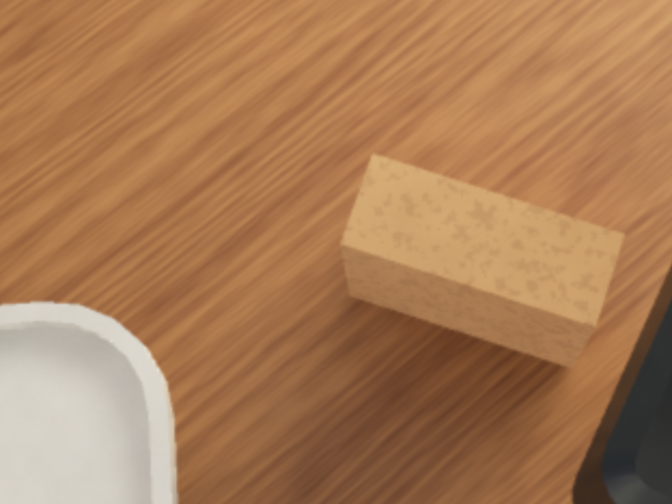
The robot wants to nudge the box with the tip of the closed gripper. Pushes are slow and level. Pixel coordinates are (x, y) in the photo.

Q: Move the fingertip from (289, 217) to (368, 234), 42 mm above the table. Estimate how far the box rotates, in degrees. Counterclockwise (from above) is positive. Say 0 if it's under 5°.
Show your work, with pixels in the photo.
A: In the photo, it goes mostly right.
The center of mass is at (478, 266). Projected to the push's height, it's at (479, 256).
The push's line passes through the center of mass.
Pushing right, through the center of mass, slides it with almost no turn.
Answer: 0
